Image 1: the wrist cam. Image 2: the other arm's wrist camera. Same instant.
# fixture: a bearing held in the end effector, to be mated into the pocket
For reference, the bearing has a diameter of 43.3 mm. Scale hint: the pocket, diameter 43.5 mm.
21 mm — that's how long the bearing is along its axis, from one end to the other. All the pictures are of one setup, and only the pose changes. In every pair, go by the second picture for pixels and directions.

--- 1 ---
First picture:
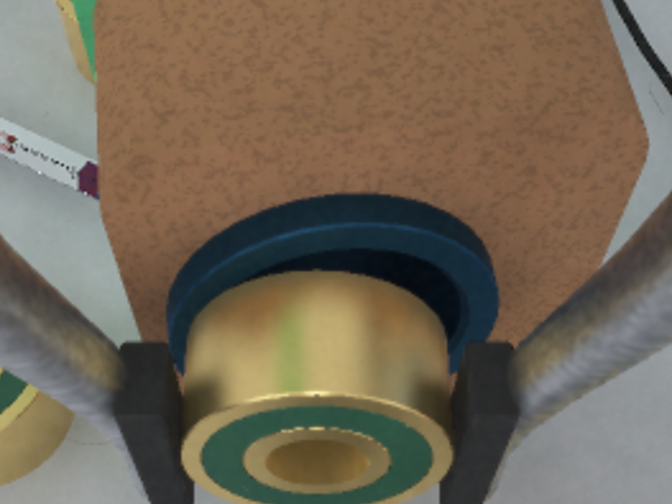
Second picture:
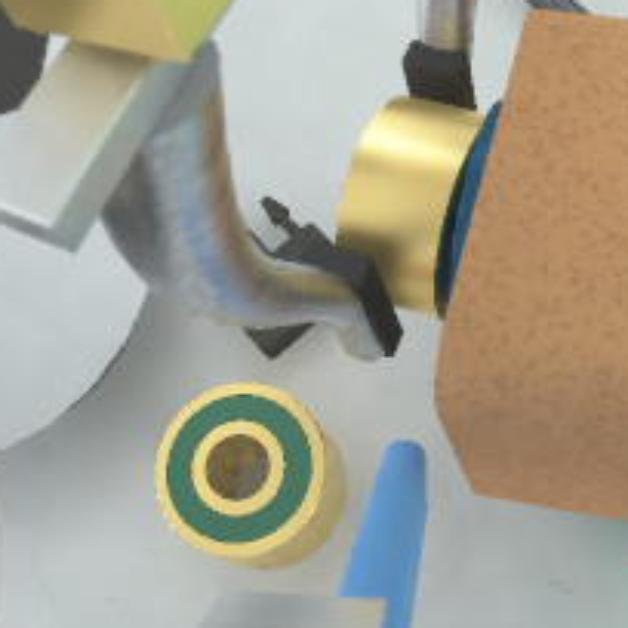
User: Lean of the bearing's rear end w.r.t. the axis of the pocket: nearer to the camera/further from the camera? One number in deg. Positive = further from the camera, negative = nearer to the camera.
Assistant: 3
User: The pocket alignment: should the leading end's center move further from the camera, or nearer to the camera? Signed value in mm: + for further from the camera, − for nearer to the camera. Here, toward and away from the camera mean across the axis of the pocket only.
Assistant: -1.3
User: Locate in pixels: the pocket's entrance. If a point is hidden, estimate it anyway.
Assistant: (484, 237)
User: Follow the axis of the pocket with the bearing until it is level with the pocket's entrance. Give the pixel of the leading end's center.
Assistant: (487, 221)

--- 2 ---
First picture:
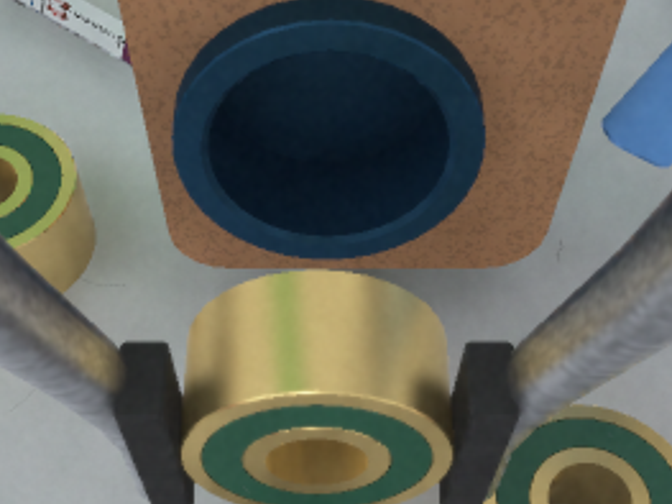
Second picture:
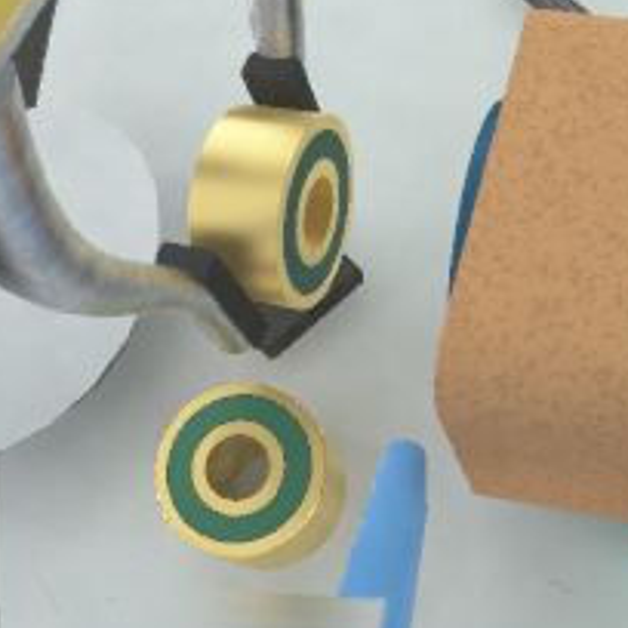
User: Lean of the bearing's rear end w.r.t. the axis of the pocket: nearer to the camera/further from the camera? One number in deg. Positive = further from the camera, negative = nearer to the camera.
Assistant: 0
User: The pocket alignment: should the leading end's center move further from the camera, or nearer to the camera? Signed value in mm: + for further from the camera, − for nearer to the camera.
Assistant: -5.0
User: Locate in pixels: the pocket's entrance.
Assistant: (484, 237)
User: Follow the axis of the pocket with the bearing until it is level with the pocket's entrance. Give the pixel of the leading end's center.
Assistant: (488, 239)

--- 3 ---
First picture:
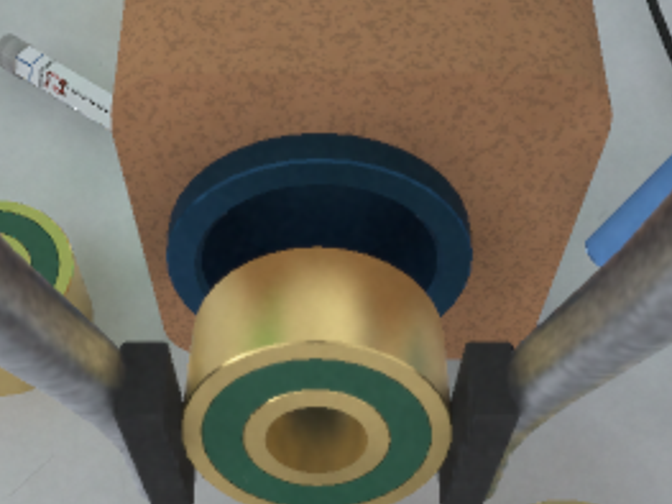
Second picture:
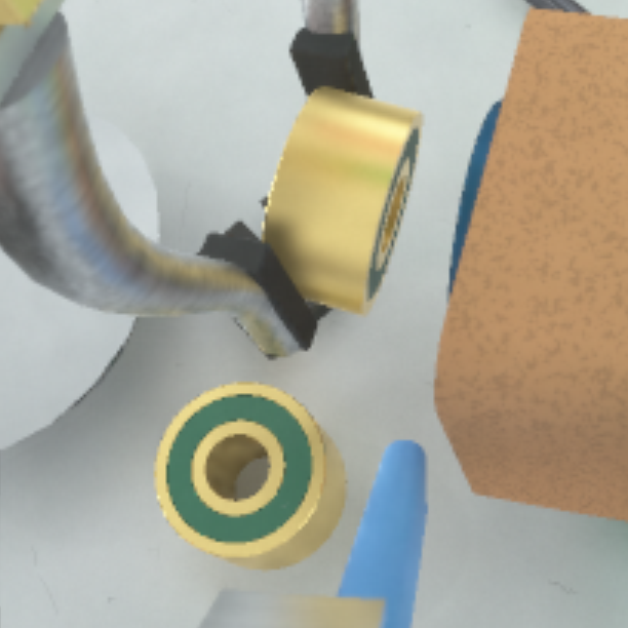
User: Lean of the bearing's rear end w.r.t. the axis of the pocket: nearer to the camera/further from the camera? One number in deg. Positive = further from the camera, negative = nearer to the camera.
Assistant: -11
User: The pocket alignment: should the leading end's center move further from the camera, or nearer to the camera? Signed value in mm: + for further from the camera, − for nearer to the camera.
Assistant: 2.8
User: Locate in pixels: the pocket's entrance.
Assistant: (484, 237)
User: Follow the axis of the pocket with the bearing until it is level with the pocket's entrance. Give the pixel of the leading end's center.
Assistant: (482, 227)

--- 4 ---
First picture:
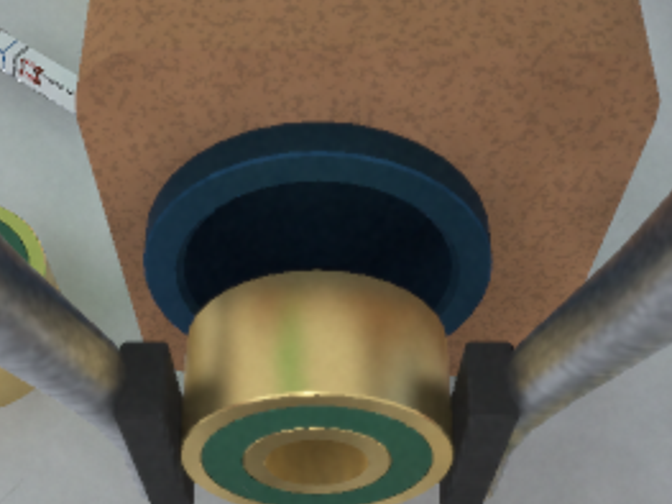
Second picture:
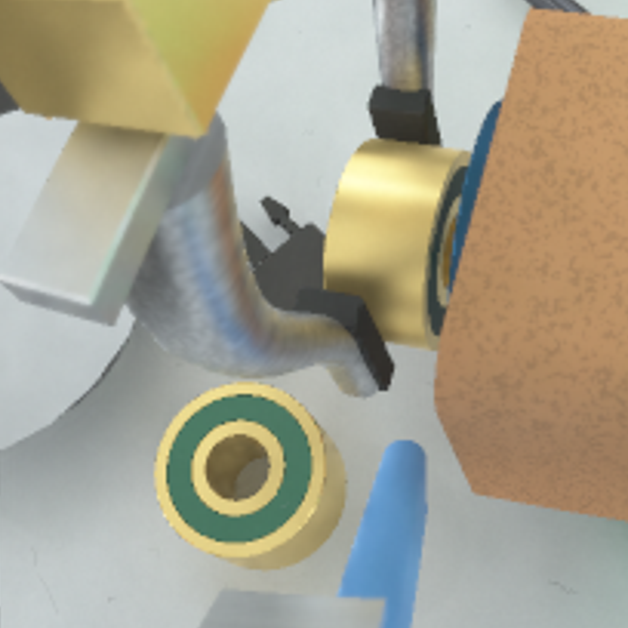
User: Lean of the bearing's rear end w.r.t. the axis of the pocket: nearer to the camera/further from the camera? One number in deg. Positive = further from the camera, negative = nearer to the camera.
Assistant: 0
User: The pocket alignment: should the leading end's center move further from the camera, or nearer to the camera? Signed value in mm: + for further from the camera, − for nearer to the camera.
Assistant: -7.6
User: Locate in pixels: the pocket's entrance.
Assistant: (484, 237)
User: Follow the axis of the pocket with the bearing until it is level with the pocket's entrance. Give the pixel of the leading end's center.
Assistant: (487, 256)

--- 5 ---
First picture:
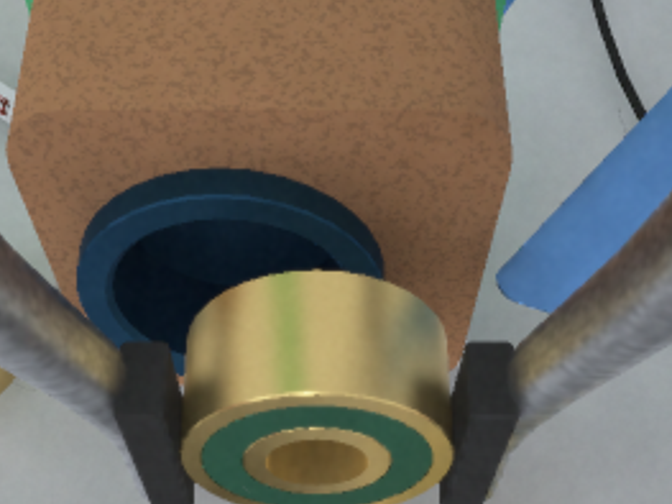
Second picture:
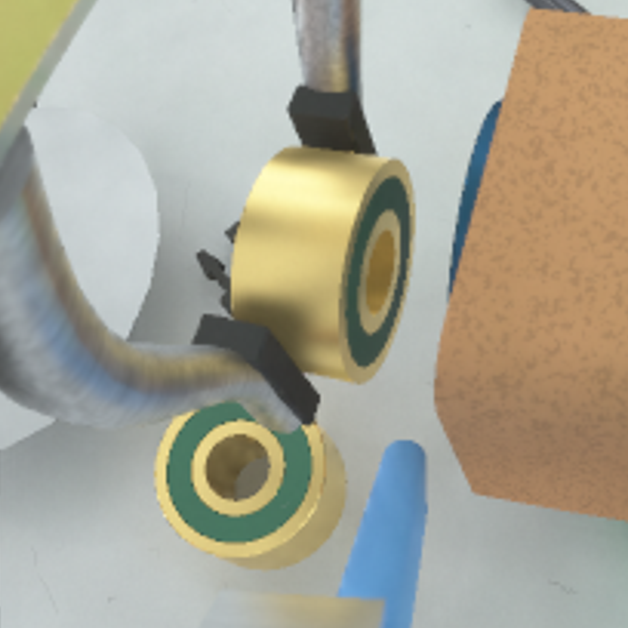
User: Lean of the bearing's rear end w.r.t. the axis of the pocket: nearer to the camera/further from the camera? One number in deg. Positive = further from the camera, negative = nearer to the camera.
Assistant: 0
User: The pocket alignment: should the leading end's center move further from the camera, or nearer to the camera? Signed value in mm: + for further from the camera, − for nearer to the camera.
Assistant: 14.5
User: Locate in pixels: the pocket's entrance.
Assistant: (484, 237)
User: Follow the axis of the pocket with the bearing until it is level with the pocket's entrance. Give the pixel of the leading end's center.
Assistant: (461, 286)

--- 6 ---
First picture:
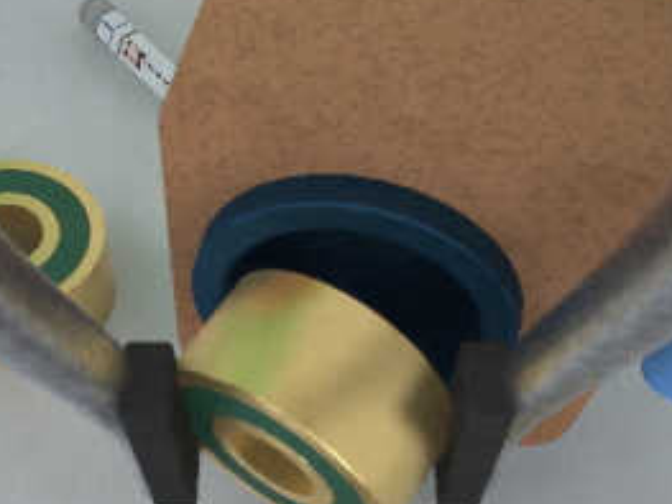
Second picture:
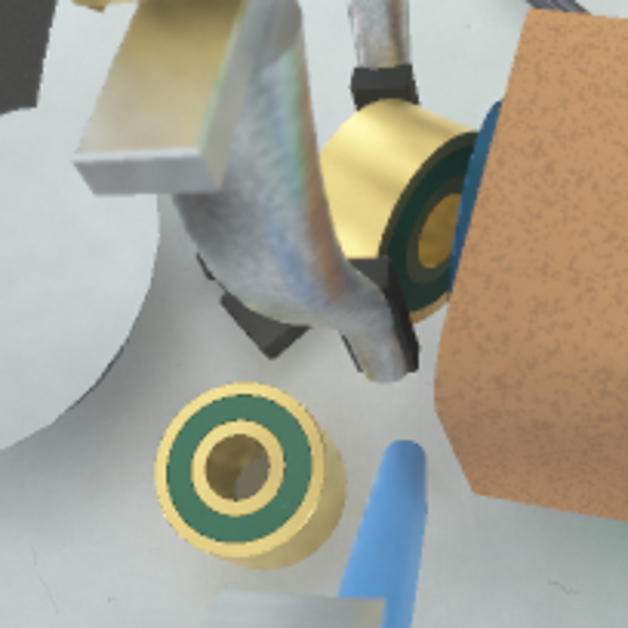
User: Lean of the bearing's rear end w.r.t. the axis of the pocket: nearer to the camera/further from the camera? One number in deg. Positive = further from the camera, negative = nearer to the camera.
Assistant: 15
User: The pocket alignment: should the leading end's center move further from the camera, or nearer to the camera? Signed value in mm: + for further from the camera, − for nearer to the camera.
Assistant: 0.0
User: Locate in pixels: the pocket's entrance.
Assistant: (484, 237)
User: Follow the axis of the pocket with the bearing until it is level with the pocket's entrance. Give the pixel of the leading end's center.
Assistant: (483, 237)
